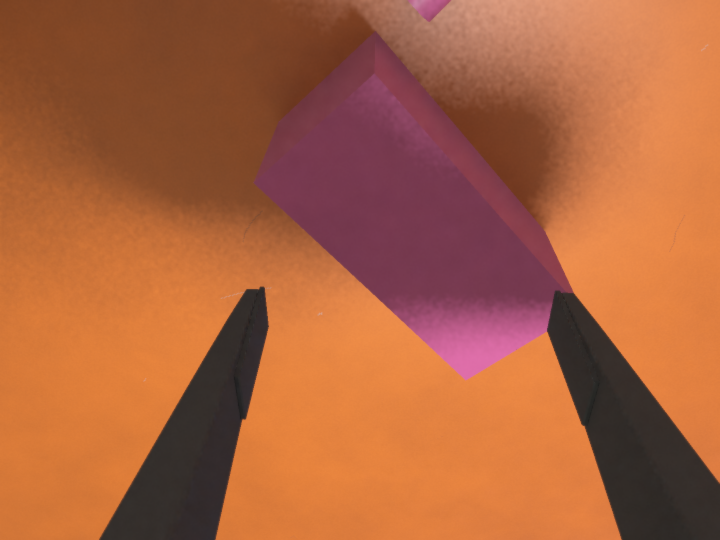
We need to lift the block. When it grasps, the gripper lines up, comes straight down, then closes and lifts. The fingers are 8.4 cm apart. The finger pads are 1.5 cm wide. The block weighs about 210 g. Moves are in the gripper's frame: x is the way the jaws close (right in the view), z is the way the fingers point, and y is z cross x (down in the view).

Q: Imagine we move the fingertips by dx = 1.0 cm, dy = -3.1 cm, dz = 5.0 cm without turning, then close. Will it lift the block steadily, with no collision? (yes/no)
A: no

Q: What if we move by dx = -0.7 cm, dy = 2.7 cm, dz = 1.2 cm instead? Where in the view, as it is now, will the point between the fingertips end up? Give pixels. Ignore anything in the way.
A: (384, 352)
